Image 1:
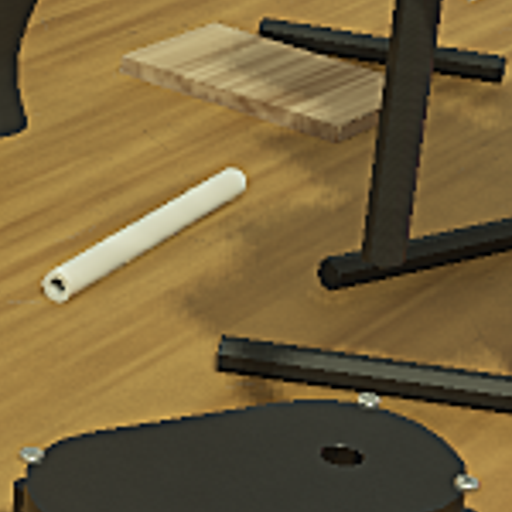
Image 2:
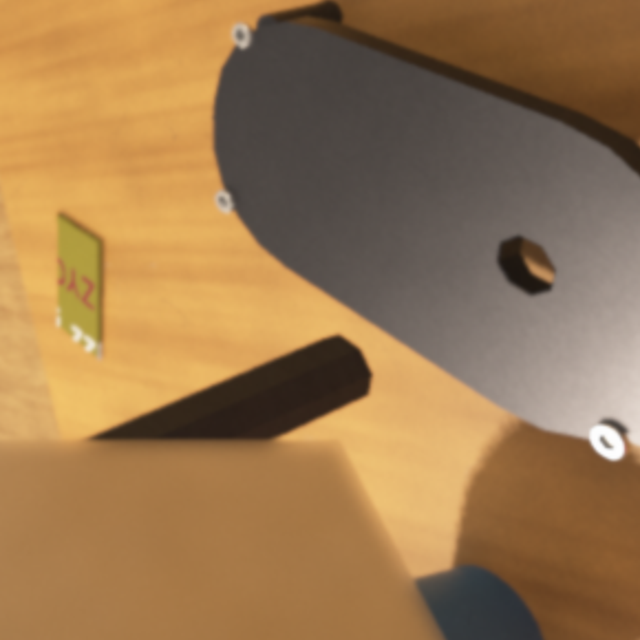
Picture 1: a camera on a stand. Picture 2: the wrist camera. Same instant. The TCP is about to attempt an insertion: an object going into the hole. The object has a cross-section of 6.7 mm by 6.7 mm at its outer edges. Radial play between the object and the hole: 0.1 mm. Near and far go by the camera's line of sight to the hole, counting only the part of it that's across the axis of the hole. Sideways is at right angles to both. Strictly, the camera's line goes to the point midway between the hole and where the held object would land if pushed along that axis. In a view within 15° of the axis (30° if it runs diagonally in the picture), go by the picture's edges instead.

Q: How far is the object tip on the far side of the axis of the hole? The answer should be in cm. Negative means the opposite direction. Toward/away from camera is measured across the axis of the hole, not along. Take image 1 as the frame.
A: +0.13
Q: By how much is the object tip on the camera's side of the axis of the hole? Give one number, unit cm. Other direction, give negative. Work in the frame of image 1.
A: -0.13
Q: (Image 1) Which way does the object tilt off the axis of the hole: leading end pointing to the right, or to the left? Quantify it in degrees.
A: 0.0°
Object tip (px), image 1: (382, 259)
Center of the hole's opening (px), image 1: (341, 455)
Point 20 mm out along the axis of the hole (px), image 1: (356, 346)
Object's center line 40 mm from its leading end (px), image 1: (416, 18)
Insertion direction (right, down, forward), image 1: [-0.06, 0.89, 0.45]
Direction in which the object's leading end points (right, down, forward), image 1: [-0.06, 0.89, 0.45]
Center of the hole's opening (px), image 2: (525, 265)
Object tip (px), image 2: (347, 365)
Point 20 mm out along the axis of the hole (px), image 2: (418, 311)
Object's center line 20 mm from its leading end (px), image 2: (207, 427)
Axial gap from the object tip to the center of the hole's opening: 3.49 cm
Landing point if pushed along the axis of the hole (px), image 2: (545, 277)
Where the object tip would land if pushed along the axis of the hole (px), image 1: (356, 453)
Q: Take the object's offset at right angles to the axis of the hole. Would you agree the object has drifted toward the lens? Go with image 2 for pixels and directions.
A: Yes
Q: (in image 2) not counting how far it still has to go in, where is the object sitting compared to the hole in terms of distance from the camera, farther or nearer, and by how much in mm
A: nearer, 1.5 mm
